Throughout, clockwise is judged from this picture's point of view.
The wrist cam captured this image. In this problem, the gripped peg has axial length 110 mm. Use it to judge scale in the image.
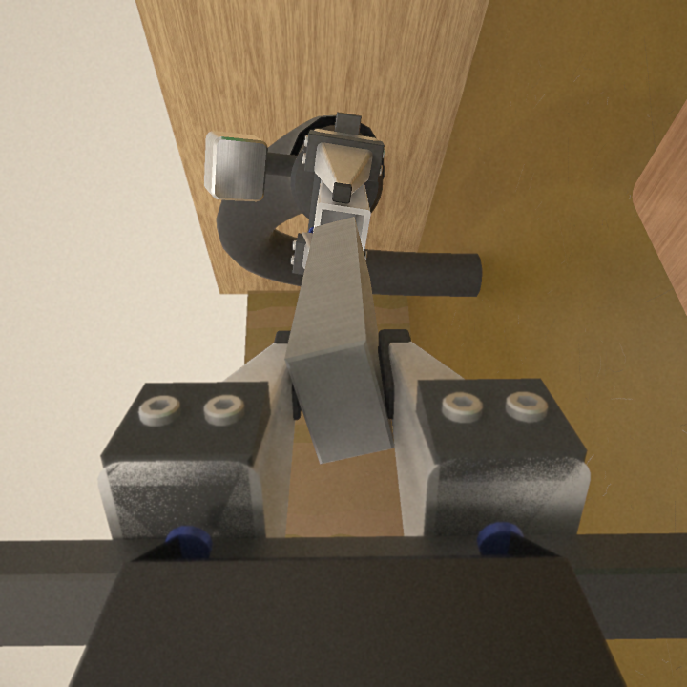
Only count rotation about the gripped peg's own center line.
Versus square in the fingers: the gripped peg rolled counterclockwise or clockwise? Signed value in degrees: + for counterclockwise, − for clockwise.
14
